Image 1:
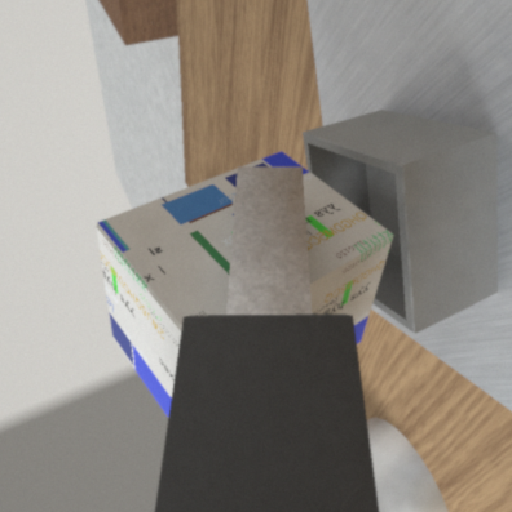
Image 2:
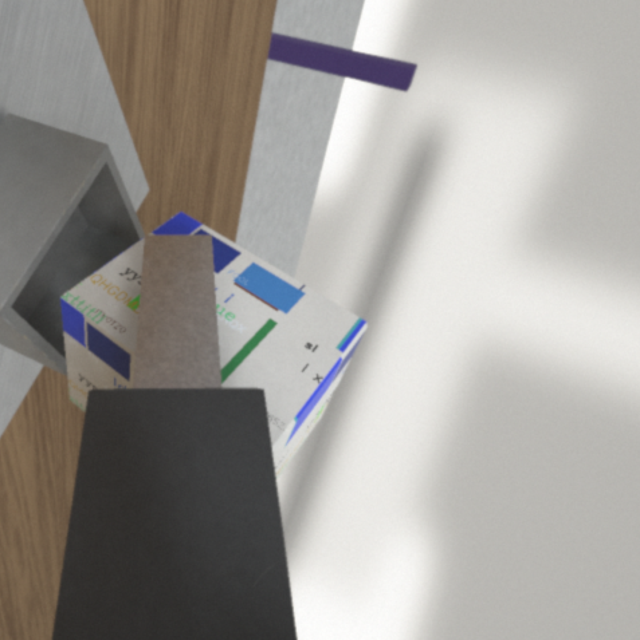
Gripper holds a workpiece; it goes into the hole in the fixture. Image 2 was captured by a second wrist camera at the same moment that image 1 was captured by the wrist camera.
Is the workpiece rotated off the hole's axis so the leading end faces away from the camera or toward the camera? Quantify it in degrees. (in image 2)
Away, 4 deg
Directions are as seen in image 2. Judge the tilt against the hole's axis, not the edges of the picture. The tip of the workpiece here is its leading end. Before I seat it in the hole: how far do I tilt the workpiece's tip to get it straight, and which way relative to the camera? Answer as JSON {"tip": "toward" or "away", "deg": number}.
{"tip": "toward", "deg": 4}
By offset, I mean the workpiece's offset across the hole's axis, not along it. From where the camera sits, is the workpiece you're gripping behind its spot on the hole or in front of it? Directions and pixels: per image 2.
In front
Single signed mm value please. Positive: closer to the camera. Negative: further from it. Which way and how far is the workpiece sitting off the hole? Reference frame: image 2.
1
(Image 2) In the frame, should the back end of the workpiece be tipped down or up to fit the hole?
up
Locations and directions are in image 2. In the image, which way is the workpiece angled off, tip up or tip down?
Tip up
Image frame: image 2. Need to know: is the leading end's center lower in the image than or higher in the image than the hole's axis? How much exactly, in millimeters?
Lower, 5 mm
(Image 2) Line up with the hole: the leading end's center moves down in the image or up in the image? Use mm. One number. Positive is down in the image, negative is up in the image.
-5
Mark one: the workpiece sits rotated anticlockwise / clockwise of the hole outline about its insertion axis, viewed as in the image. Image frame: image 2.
clockwise
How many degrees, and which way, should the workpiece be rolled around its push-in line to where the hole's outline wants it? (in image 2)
22° counterclockwise.
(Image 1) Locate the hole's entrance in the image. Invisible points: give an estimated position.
[353, 225]
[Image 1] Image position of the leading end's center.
[323, 246]
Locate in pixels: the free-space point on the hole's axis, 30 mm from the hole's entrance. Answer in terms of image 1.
[259, 261]
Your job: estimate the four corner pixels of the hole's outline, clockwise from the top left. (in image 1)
[307, 142], [395, 174], [406, 320], [324, 263]
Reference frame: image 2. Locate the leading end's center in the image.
[123, 305]
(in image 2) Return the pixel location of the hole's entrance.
[88, 270]
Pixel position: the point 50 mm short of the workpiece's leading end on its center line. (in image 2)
[292, 426]
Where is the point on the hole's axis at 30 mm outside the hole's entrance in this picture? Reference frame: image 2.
[191, 312]
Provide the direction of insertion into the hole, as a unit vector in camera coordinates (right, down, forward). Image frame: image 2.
[-0.89, -0.33, 0.31]
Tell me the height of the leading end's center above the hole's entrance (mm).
13 mm
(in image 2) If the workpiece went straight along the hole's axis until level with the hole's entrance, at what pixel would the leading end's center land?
[79, 287]
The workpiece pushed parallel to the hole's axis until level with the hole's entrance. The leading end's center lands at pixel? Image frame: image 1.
[363, 230]
